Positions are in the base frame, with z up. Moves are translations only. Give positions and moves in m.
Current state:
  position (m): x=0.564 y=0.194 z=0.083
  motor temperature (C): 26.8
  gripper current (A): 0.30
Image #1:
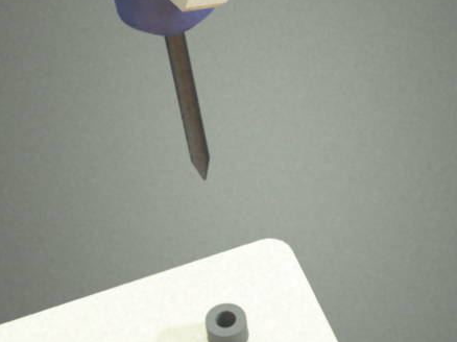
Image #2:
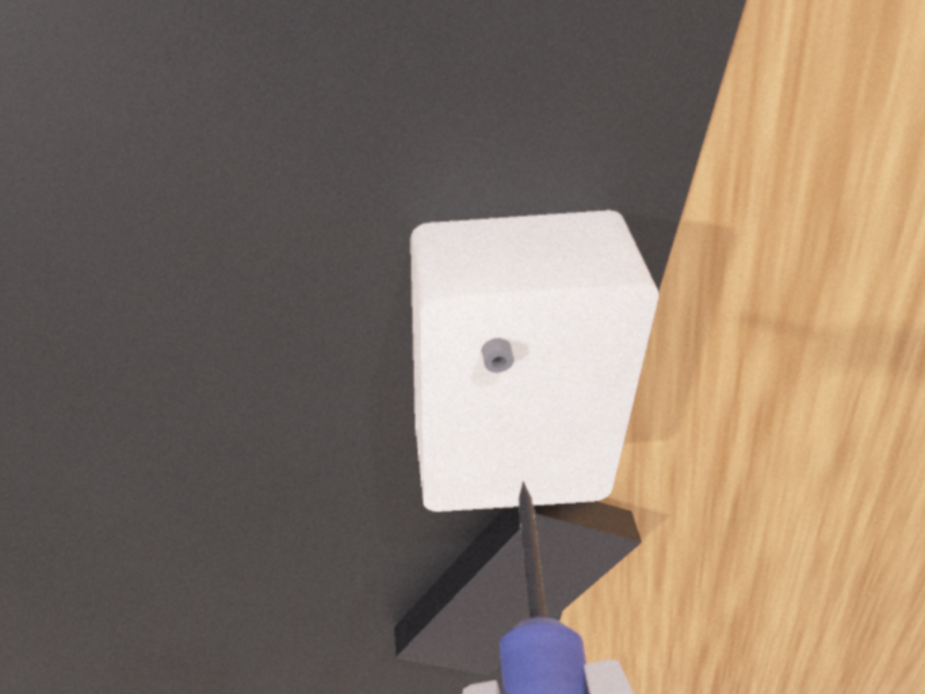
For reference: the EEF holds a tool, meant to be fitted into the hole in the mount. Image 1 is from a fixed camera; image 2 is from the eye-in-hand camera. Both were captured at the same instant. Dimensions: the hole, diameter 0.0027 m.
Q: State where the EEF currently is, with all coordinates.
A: x=0.564 y=0.194 z=0.083
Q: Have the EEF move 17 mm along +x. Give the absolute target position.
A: x=0.581 y=0.194 z=0.083
